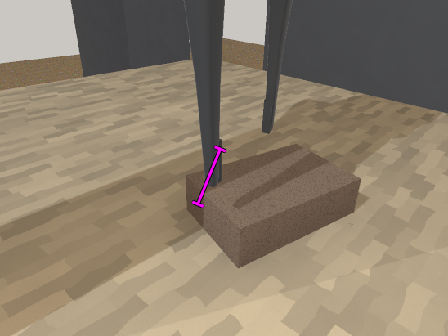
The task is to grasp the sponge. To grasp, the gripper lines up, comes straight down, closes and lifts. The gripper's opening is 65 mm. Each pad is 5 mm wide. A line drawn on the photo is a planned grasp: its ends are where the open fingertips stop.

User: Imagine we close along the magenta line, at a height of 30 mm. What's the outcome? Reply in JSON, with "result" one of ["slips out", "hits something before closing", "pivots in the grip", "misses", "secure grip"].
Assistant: {"result": "misses"}
